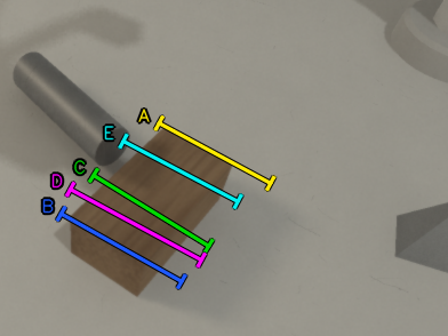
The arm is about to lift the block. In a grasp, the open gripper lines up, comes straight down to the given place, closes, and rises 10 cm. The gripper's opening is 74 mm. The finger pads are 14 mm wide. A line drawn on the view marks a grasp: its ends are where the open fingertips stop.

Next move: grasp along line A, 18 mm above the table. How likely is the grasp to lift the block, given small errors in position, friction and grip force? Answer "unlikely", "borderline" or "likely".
unlikely
